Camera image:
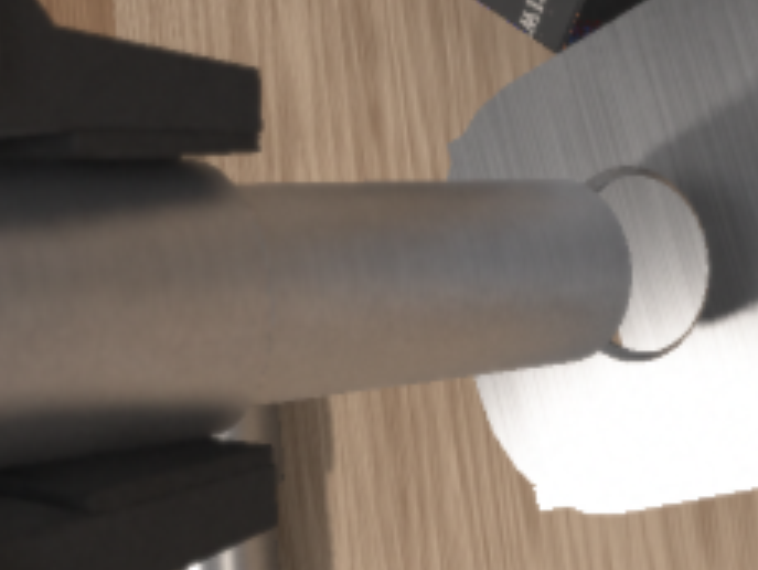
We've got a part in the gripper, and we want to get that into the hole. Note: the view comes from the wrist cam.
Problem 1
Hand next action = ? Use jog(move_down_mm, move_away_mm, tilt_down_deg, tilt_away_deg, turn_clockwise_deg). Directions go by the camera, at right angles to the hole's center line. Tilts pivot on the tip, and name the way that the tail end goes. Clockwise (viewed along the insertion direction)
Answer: jog(-0.1, 0.1, 0, 1, 0)

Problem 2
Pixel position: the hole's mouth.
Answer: (626, 264)

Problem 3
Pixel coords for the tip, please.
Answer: (558, 270)

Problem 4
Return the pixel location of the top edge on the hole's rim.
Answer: (618, 176)

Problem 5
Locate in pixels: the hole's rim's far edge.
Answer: (560, 270)

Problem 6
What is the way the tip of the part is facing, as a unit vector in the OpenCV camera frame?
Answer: [0.82, -0.04, 0.57]

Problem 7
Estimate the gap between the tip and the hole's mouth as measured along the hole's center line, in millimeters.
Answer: 11.6 mm

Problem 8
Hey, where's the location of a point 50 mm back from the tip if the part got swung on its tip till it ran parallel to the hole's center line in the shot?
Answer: (173, 303)

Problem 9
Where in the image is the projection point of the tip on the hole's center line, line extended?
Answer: (557, 270)

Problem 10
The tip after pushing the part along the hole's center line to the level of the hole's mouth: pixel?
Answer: (627, 265)
